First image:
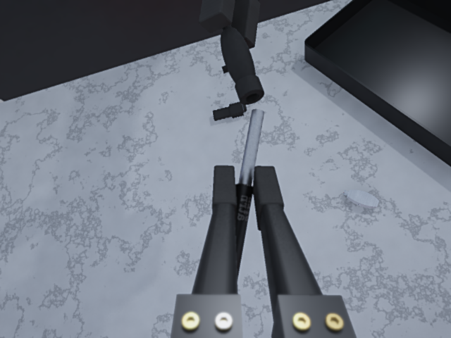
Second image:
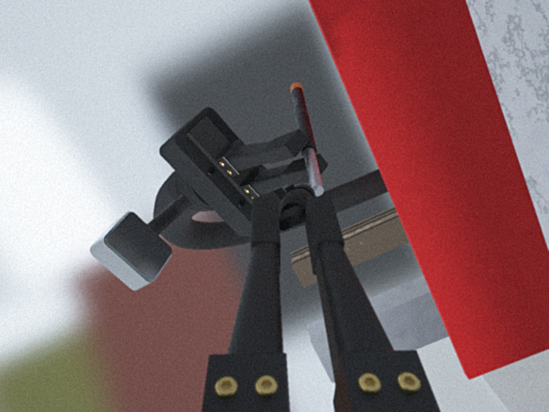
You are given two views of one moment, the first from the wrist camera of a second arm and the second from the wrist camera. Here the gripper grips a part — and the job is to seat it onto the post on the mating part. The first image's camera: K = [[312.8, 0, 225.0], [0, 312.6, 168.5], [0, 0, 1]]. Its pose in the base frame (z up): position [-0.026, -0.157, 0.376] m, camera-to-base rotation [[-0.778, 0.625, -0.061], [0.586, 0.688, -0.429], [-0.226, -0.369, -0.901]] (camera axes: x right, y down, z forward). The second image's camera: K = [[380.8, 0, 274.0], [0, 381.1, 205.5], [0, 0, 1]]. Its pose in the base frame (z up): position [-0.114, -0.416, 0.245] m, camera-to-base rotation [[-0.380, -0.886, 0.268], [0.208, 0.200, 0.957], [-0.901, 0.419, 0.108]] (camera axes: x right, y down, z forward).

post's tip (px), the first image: (258, 111)
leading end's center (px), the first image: (252, 97)
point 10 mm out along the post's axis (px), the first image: (261, 93)
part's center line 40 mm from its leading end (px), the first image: (228, 32)
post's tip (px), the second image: (317, 190)
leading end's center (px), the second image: (302, 196)
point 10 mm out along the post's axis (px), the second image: (319, 203)
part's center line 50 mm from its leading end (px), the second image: (288, 220)
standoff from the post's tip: 3.8 mm
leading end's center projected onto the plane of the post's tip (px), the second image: (302, 192)
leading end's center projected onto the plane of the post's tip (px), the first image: (250, 105)
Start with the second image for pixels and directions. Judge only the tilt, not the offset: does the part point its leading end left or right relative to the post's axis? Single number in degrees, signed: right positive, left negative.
6
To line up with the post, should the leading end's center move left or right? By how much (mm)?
right, 7.4 mm
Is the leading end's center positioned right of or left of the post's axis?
left
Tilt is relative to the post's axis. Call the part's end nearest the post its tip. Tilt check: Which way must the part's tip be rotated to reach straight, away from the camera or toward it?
The tip must be rotated 28° toward the camera.
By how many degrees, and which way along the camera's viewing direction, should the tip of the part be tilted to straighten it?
28° toward the camera
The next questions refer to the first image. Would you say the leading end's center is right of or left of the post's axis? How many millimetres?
left, 3.9 mm
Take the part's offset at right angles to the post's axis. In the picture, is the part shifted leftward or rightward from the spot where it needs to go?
It's shifted leftward.
